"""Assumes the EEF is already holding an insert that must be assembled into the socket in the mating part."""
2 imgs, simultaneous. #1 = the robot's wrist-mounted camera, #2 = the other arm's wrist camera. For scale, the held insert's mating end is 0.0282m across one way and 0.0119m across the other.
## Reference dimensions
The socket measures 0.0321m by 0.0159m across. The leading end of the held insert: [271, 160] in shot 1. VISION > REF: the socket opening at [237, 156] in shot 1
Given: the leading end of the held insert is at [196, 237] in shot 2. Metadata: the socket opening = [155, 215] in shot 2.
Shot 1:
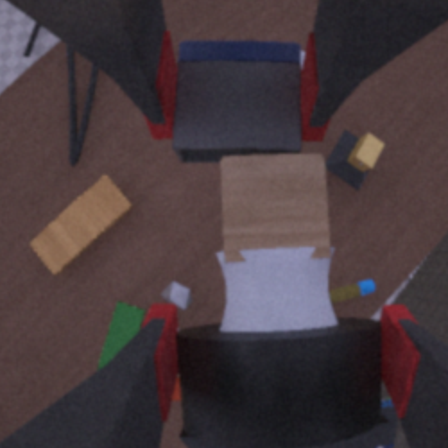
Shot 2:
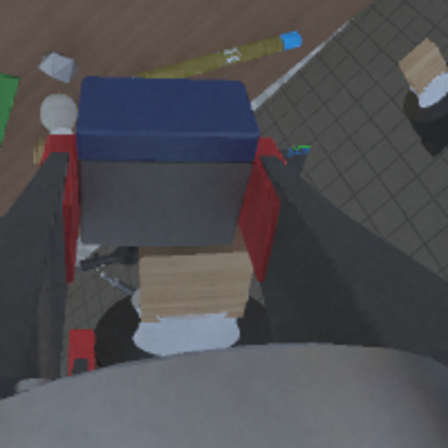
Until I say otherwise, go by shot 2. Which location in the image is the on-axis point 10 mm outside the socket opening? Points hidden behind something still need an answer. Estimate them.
[153, 241]
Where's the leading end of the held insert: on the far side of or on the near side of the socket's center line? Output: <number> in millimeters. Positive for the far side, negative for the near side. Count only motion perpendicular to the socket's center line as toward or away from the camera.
-3.3
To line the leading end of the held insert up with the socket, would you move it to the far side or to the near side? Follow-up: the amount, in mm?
3.3 mm to the far side
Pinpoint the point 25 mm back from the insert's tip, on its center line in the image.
[191, 295]
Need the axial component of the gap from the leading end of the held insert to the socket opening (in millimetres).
2.0
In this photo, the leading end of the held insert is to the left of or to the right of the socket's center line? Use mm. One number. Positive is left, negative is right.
-10.6
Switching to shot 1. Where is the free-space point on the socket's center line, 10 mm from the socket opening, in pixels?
[236, 189]
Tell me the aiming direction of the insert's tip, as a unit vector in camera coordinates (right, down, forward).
[-0.05, -1.00, -0.02]
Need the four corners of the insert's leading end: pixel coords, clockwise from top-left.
[223, 156], [321, 153], [314, 164], [224, 166]
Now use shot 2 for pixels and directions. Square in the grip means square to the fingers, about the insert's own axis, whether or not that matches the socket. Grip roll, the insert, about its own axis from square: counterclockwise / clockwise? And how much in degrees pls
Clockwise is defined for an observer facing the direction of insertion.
0.1° counterclockwise
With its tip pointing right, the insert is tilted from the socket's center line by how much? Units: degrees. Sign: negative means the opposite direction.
-4.0
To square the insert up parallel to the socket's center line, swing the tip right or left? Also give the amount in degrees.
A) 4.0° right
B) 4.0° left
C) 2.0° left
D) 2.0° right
A
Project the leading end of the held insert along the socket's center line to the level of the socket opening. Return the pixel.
[197, 231]
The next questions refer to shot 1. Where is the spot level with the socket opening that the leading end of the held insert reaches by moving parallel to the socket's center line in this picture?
[271, 153]
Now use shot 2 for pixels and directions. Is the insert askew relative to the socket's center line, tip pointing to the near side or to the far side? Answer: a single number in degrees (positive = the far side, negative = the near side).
+1.6
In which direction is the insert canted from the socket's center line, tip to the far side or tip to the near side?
Far side
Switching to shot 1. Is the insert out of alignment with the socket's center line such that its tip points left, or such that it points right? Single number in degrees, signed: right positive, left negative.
-3.7
